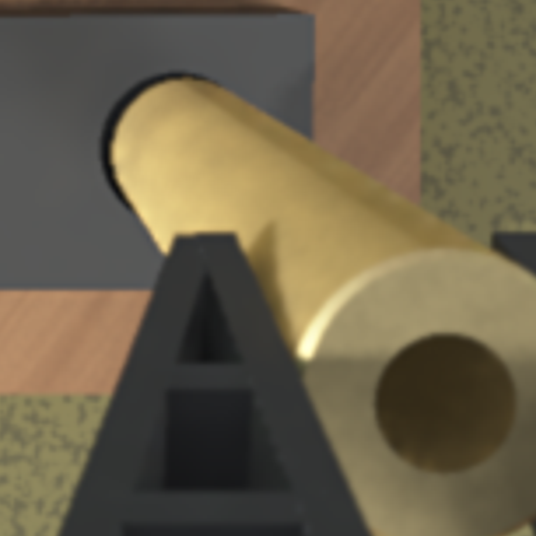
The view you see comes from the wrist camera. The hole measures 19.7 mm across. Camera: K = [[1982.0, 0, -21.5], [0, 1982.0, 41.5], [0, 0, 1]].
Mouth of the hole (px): (177, 149)
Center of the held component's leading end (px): (187, 152)
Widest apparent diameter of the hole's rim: 155 px
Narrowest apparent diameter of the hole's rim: 152 px
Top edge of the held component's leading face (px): (187, 79)
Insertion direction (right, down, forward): [-0.01, -0.06, 1.00]
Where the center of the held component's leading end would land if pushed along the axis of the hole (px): (177, 142)
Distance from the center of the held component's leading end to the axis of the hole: 0.8 mm
